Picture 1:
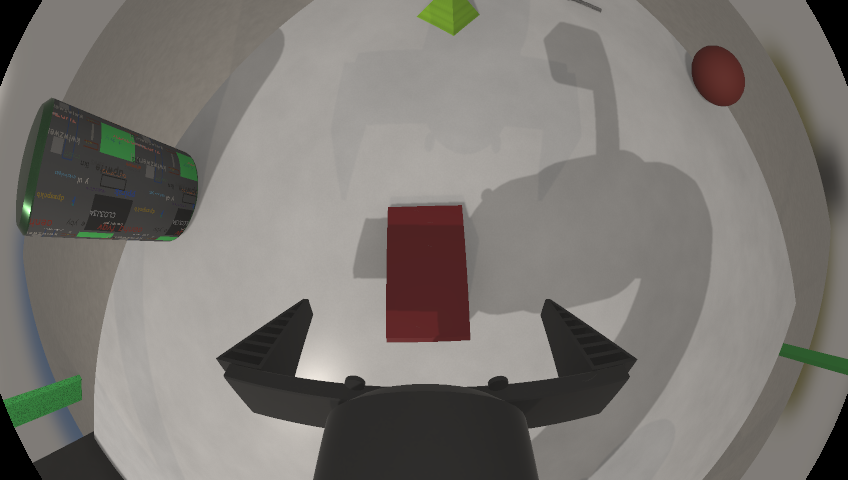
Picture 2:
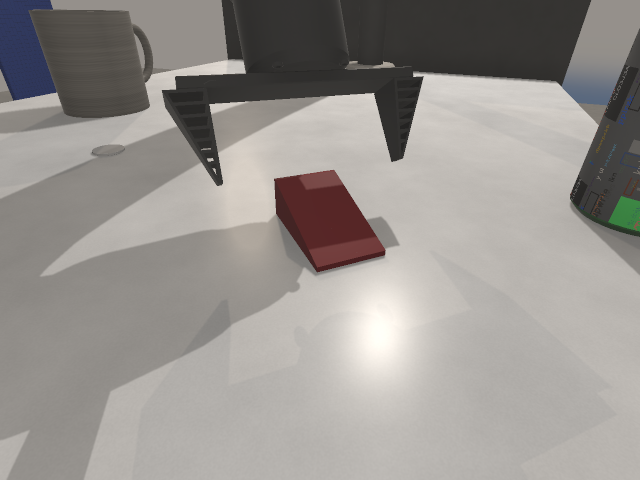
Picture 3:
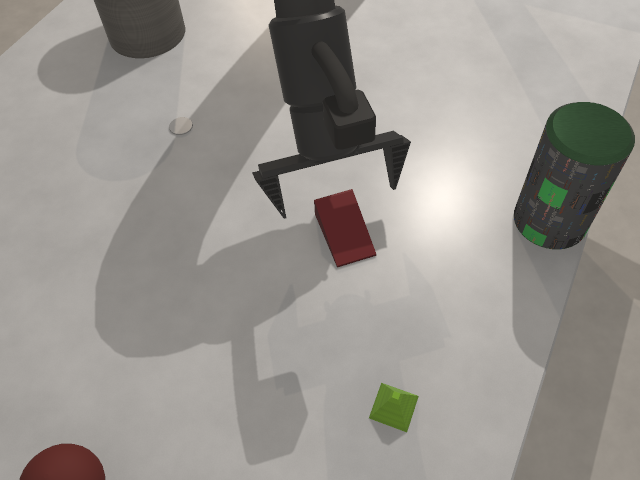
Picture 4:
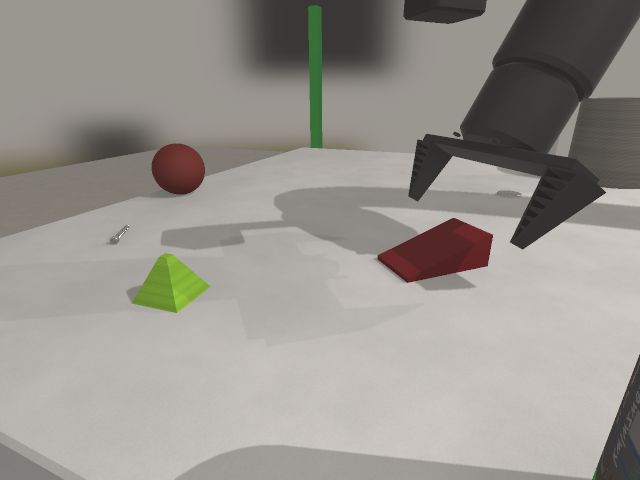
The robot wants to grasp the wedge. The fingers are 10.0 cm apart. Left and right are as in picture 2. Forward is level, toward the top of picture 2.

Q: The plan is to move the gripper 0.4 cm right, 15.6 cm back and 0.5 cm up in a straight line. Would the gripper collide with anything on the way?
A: No.
